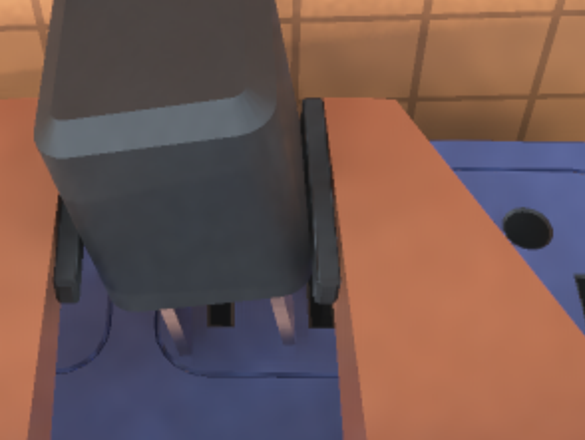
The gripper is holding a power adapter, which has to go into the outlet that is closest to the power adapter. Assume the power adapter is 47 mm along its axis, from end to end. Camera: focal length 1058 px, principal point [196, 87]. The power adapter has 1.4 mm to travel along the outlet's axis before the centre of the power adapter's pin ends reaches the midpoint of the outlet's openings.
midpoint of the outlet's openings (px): [269, 263]
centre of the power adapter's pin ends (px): [236, 293]
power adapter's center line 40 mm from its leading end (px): [166, 77]
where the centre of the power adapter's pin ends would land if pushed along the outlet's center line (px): [236, 298]
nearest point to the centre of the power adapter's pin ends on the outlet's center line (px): [269, 258]
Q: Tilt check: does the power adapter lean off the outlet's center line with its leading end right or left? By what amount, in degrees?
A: right, 11.8°
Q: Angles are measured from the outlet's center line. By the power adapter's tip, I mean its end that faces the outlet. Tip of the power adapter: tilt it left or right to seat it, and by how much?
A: Left by 11.8°
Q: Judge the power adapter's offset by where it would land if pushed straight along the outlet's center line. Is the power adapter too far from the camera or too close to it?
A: Too close to the camera, by 5.6 mm.
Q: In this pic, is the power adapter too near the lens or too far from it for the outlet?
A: Too near
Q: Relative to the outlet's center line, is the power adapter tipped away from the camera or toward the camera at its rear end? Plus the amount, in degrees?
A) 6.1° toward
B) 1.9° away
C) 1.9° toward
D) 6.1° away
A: B
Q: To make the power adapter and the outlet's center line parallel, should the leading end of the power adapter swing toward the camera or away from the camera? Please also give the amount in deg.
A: away, 1.9°
